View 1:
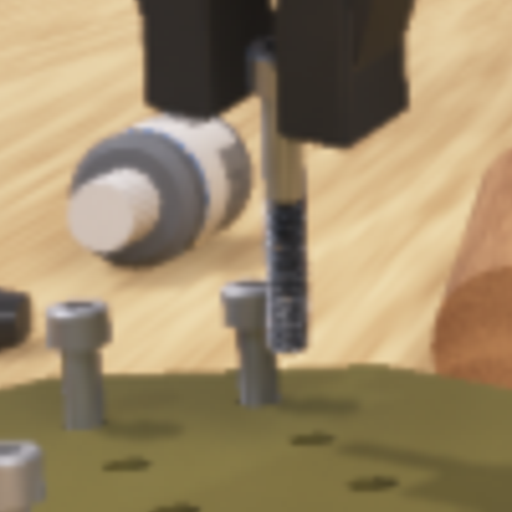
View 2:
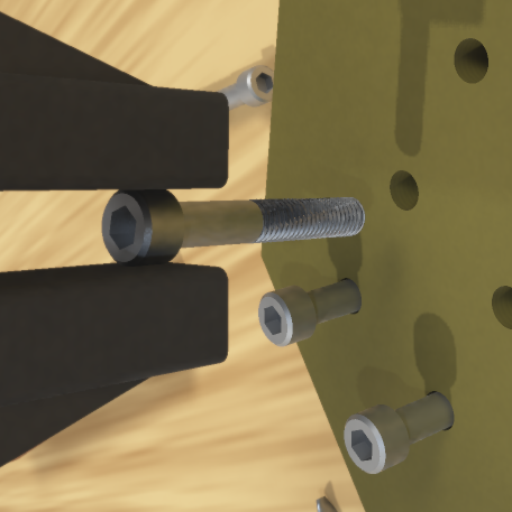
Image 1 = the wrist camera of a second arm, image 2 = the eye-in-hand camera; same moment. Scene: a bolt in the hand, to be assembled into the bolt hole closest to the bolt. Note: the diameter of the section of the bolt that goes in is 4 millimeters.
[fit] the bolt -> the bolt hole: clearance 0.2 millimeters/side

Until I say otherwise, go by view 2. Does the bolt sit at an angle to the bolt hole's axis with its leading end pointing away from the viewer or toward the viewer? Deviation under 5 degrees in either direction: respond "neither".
away
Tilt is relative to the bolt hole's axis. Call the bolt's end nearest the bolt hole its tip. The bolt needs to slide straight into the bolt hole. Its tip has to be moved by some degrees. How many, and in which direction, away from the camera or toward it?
13 degrees, toward the camera.
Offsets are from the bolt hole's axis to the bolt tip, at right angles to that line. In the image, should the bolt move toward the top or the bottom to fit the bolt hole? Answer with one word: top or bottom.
top
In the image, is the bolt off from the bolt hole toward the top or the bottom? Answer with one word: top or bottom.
bottom
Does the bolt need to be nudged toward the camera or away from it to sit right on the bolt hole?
Away from it
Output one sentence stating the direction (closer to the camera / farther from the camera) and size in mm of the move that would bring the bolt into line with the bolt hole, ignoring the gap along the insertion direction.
Move it 1 mm farther from the camera.
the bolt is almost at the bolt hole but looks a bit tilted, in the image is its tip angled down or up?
its tip is angled down.
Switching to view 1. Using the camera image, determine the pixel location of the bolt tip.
[289, 346]
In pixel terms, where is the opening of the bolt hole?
[312, 439]
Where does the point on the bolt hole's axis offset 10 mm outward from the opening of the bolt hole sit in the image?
[305, 329]
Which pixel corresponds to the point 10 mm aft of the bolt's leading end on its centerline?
[286, 243]
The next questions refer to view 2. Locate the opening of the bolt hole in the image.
[403, 190]
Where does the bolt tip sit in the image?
[350, 216]
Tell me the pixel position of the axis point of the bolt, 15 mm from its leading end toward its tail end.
[245, 221]
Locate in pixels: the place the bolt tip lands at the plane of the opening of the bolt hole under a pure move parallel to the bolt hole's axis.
[412, 201]
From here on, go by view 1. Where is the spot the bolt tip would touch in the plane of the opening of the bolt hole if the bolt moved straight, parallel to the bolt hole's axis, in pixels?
[295, 441]
